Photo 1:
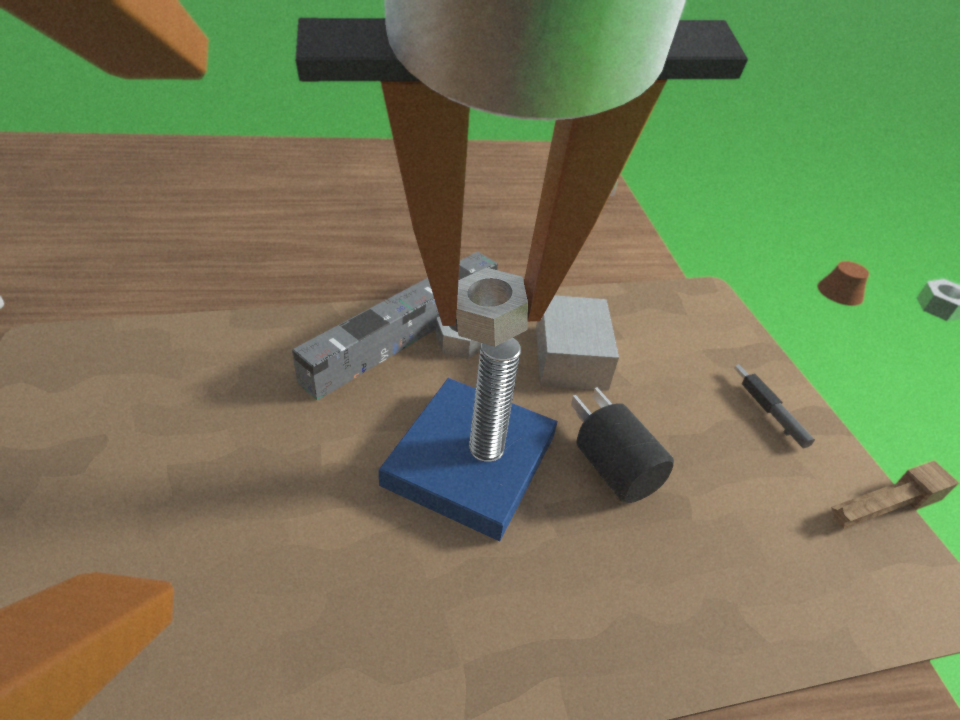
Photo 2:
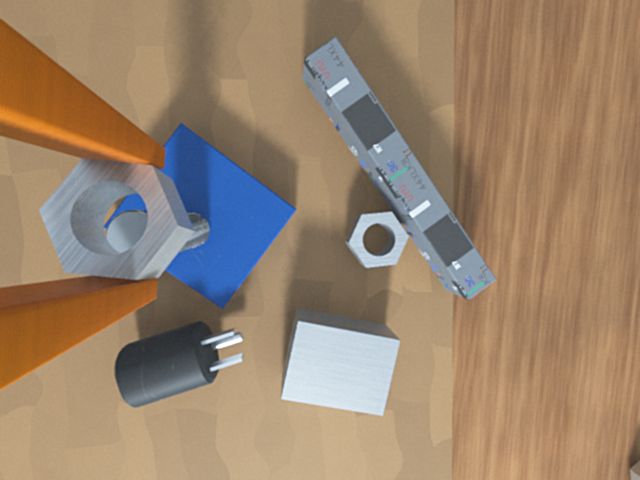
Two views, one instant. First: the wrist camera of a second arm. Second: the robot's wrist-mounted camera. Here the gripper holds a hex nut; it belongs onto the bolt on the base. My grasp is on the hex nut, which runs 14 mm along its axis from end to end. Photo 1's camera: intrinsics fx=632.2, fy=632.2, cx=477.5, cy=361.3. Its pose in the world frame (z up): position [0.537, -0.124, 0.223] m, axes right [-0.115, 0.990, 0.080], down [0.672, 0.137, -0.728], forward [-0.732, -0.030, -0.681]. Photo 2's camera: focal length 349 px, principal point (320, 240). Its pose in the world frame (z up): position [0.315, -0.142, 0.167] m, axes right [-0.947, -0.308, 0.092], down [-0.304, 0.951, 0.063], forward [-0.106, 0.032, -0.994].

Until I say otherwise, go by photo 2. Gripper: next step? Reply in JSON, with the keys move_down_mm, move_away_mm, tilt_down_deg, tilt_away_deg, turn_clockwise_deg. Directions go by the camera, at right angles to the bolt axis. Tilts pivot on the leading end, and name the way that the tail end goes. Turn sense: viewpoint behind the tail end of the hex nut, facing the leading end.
{"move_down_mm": 3.3, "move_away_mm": 5.1, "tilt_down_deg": 8, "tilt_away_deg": 0, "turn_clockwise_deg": 0}
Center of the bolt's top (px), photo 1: (500, 346)
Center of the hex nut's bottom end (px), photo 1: (491, 320)
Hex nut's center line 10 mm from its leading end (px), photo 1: (490, 299)
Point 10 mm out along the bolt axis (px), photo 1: (503, 326)
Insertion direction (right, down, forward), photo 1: [-0.08, 0.73, 0.68]
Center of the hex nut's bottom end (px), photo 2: (136, 224)
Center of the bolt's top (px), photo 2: (133, 237)
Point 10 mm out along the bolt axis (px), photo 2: (116, 239)
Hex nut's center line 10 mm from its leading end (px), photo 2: (117, 220)
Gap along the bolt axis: 9.2 mm
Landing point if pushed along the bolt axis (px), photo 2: (150, 224)
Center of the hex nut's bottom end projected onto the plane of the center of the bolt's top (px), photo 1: (488, 338)

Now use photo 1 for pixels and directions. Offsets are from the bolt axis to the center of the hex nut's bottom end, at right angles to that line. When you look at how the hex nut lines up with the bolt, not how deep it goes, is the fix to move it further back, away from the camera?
No

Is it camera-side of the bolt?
No.

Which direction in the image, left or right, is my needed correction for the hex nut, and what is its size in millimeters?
Right, 5.0 mm

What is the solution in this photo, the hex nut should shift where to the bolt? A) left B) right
B
